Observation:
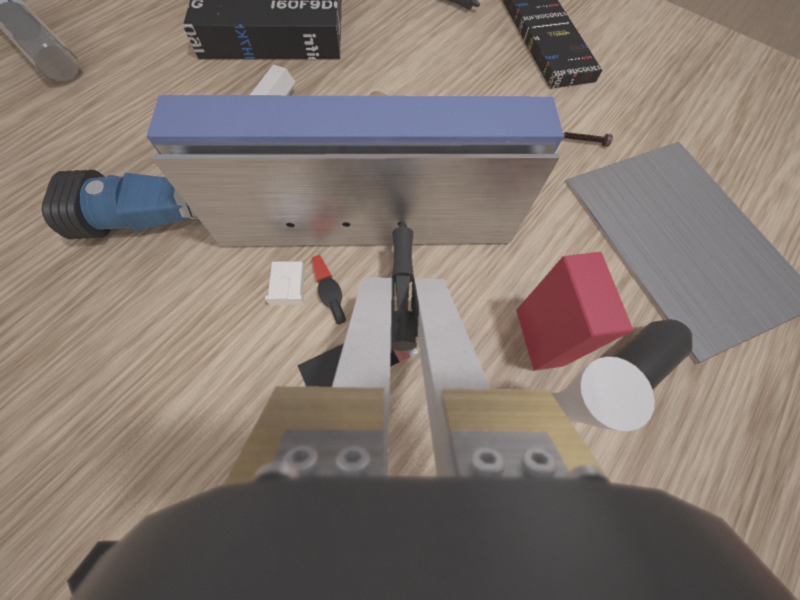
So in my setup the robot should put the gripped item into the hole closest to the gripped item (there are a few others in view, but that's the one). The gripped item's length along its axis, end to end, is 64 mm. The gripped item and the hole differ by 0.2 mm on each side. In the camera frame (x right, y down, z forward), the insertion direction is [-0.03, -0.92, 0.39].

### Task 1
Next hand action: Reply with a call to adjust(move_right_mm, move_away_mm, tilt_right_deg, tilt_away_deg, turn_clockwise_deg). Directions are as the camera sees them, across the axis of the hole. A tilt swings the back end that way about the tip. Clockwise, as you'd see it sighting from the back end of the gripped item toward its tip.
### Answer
adjust(-0.7, 1.4, 2, 4, 0)
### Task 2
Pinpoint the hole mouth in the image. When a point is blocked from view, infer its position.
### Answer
(401, 224)
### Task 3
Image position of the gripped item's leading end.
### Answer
(402, 222)
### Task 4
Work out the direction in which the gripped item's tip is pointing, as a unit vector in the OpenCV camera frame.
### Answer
[0.01, -0.89, 0.46]
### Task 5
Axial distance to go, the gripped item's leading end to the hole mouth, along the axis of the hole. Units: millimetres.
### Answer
0 mm
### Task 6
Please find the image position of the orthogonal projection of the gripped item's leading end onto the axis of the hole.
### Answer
(401, 224)
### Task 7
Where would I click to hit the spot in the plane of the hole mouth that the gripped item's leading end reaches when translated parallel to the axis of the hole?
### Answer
(402, 222)
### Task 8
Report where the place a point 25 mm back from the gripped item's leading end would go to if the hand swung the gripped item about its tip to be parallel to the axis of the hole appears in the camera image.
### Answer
(404, 268)
